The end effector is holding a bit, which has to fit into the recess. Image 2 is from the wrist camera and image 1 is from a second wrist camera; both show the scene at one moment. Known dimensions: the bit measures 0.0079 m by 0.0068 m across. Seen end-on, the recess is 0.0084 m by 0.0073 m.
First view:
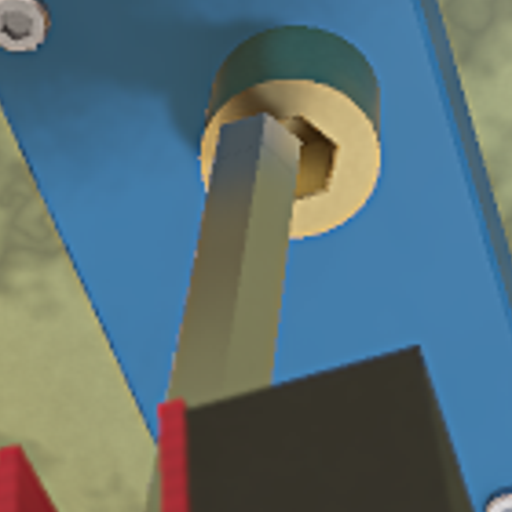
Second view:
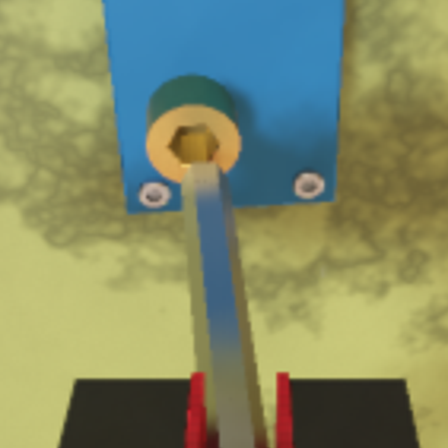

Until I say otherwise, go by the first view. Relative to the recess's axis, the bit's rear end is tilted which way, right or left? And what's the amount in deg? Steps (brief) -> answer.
Tip at (256, 150)
30 mm back along its center line: (223, 356)
If it were straight, that would be at (230, 354)
The difference has a component of 7.0 px left
At about 14.07 px/mm, that's 7.0 / 14.07 = 0.5 mm
Its rear end leans asin(0.5 / 30) = 1° that way, so its tip points right
So: 1° left
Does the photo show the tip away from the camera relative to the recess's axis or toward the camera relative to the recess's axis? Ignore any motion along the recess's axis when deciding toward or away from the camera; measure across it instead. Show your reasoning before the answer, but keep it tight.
The first view: tip at (256, 150), recess at (289, 161)
The second view: tip at (204, 178), recess at (193, 145)
Let g be the gap along the axis, d the offset away from the first view's camera, and s the offset to the right in the first view
s ≈ -2.9 mm
In the first view it looks -0.6 mm out along the axis: 0.48 g + 0.88 d + 0.02 s = -0.6
In the second view it looks 5.4 mm out along the axis: 0.54 g - 0.77 d - 0.34 s = 5.4
Solving: g = 4.1 mm, d = -2.9 mm
So: toward
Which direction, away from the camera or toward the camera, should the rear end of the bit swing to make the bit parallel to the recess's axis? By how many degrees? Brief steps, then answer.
Tip at (256, 150)
30 mm back along its center line: (223, 356)
If it were straight, that would be at (230, 354)
The difference has a component of 2.8 px away from the camera
At about 11.46 px/mm, that's 2.8 / 11.46 = 0.2 mm
Its rear end leans asin(0.2 / 30) = 0° that way
So: 0°
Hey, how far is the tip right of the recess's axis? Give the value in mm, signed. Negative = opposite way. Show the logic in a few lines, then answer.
Tip at (256, 150), recess at (289, 161)
Gap along the axis ≈ 4.1 mm
Pushed straight in, it lands at (259, 127)
Its miss has a component of 33.7 px left
Scale that way ≈ 11.69 px/mm
Offset = 33.7 / 11.69 = 2.9 mm
So: -2.9
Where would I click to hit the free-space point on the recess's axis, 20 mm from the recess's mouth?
(277, 285)
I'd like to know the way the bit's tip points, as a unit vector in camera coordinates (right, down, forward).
[0.16, -0.64, 0.75]
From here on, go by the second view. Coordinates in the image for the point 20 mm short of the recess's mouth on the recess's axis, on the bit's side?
(198, 217)
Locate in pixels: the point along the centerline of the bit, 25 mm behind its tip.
(215, 275)
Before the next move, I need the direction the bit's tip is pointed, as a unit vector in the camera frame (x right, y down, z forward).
[-0.11, -0.60, 0.79]
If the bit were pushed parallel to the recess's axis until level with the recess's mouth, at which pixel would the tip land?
(203, 164)
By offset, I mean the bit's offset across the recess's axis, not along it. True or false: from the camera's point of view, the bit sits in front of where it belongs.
False
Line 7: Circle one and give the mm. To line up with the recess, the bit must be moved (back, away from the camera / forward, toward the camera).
Forward, toward the camera, 3.9 mm
